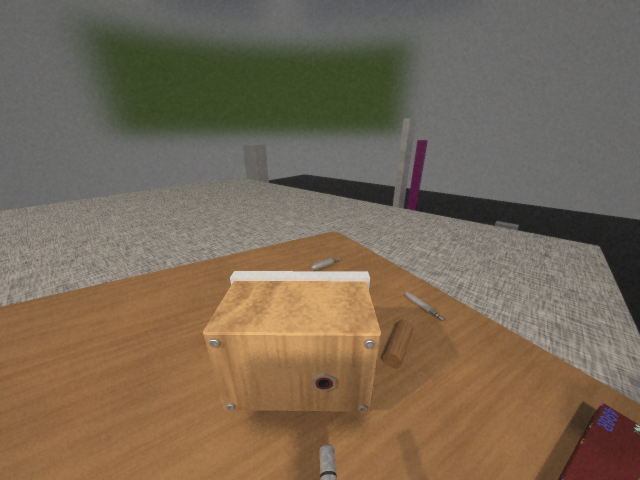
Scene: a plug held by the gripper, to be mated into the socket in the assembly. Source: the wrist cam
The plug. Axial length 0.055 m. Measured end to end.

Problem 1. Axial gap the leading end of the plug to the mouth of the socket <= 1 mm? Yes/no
no
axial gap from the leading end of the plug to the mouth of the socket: 30.1 mm
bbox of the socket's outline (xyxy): [318, 379, 330, 387]
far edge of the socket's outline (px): [324, 387]
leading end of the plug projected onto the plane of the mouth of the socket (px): [326, 379]
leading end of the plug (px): [327, 446]
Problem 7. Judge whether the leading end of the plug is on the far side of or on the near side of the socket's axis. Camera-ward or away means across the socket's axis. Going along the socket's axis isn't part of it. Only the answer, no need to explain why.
near side
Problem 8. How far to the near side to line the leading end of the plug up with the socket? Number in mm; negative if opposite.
-3.6
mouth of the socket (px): [324, 383]
